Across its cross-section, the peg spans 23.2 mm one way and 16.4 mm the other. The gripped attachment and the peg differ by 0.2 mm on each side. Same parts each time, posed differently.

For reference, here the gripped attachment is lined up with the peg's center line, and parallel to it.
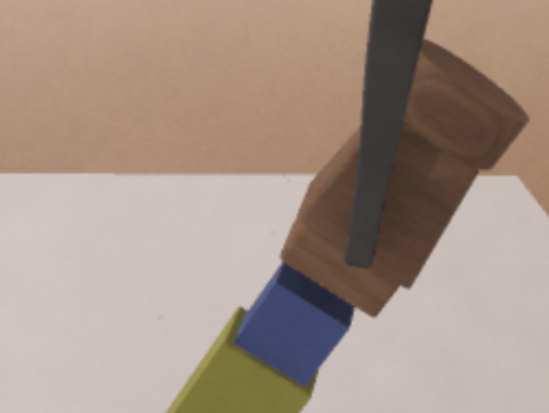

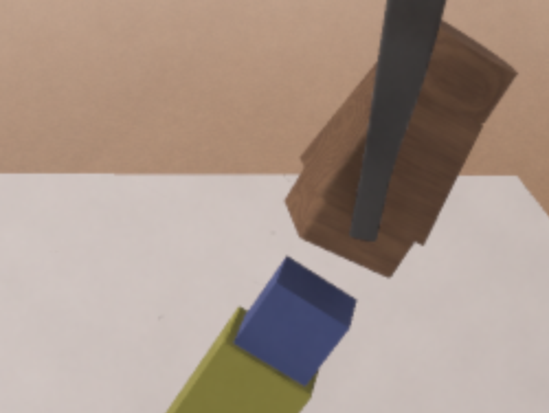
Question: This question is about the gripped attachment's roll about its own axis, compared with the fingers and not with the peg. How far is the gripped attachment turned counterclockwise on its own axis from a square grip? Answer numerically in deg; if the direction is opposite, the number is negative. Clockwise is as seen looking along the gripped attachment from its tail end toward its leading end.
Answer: 13
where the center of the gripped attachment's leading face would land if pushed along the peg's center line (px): (315, 268)

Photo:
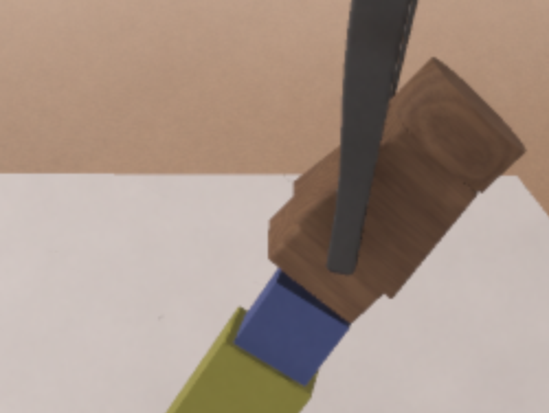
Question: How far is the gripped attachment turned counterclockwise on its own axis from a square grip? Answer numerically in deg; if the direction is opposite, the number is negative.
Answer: 8
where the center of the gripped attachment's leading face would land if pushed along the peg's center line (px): (302, 282)

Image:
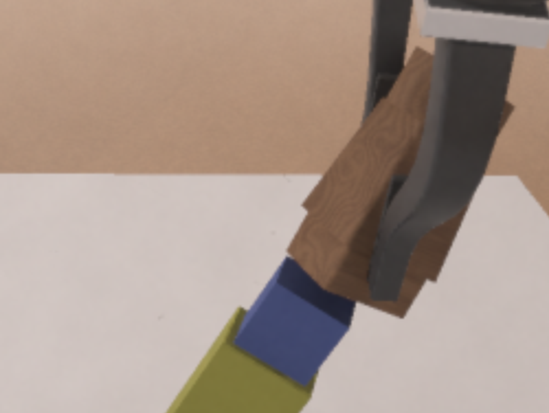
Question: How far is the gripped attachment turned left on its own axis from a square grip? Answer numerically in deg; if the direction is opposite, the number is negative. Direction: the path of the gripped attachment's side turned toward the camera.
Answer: -11
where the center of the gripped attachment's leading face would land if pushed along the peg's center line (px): (333, 301)

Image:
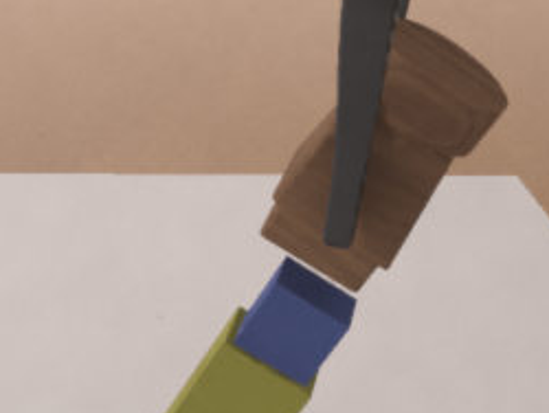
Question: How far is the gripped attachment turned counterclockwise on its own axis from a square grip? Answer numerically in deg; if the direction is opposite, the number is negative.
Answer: 0
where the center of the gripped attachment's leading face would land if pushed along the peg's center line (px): (295, 272)

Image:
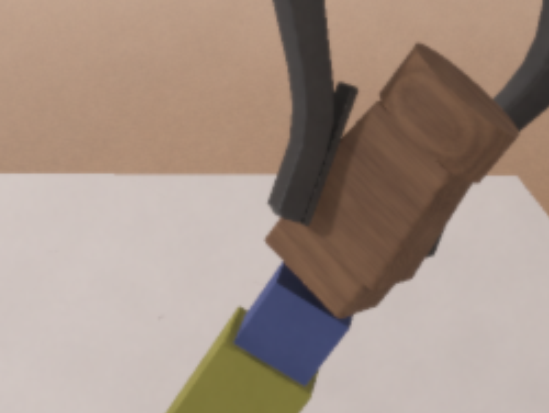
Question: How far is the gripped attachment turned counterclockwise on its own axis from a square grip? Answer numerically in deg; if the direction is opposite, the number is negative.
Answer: 31
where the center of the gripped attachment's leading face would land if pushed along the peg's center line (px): (311, 287)

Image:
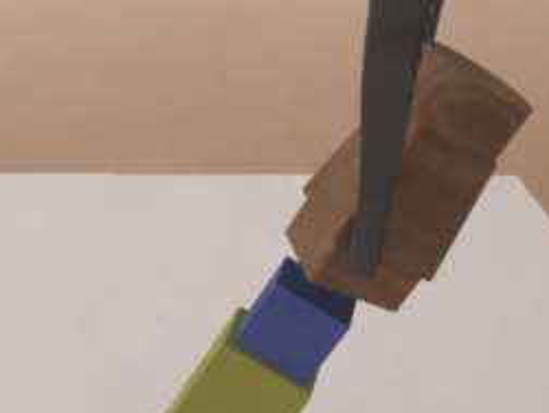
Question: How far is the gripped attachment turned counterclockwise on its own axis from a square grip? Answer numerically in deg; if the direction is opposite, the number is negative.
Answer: 27
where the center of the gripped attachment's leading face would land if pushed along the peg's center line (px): (321, 297)

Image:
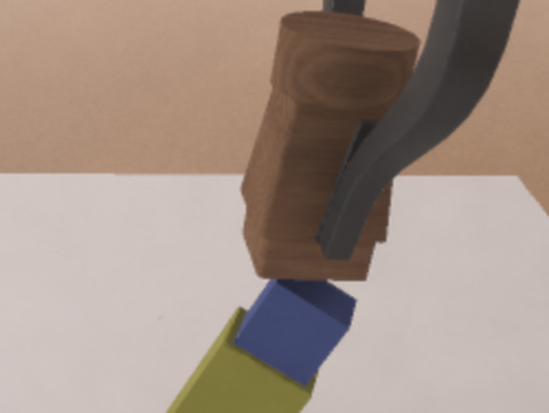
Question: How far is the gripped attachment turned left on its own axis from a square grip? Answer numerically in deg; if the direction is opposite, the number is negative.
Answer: -2
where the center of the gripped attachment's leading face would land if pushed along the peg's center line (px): (292, 272)
